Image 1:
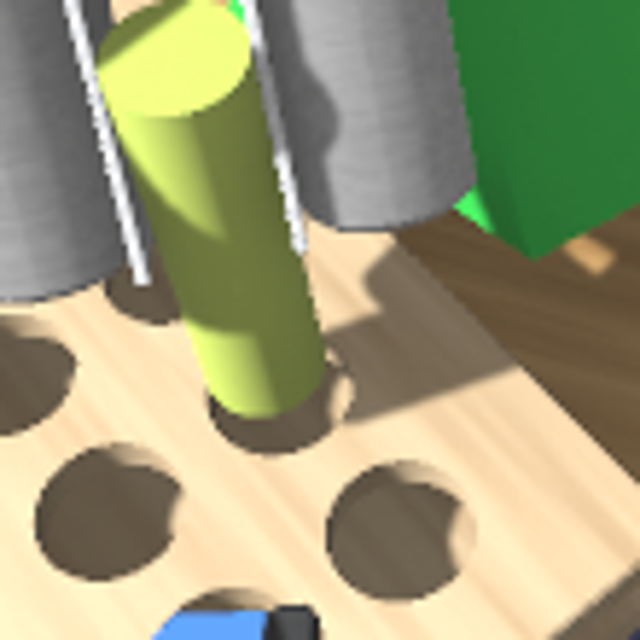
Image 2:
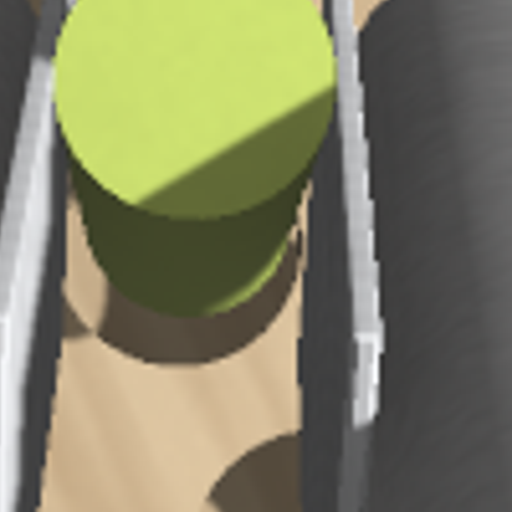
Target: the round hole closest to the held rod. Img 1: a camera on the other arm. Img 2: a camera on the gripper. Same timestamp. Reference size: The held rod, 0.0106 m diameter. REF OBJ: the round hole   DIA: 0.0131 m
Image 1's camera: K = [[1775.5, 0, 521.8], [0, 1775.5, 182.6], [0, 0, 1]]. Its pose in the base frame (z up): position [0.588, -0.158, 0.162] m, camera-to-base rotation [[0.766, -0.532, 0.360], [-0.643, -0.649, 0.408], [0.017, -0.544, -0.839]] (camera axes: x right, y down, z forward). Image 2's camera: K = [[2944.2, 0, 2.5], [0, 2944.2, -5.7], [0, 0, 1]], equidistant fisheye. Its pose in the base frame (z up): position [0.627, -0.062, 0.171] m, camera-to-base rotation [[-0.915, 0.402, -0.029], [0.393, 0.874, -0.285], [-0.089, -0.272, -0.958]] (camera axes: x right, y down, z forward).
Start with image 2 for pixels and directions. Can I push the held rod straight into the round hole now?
Yes. It's lined up and straight, so guide it straight in.
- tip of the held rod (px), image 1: (265, 363)
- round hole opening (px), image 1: (279, 390)
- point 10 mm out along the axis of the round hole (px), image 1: (262, 331)
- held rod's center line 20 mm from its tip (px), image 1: (226, 230)
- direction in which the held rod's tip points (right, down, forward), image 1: [0.04, 0.60, 0.80]
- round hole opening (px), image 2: (178, 244)
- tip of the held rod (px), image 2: (187, 213)
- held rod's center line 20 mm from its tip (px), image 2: (190, 157)
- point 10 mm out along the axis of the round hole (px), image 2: (179, 221)
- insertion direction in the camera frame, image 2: [0.06, 0.20, 0.98]
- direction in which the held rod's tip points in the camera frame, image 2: [0.06, 0.20, 0.98]
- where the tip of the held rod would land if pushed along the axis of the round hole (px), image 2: (186, 228)
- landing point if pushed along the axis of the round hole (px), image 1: (276, 399)
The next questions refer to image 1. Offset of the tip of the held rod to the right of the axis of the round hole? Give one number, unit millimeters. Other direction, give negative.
0
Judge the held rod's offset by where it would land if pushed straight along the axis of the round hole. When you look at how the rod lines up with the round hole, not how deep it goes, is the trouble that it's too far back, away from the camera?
No
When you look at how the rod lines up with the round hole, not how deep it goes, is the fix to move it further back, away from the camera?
Yes
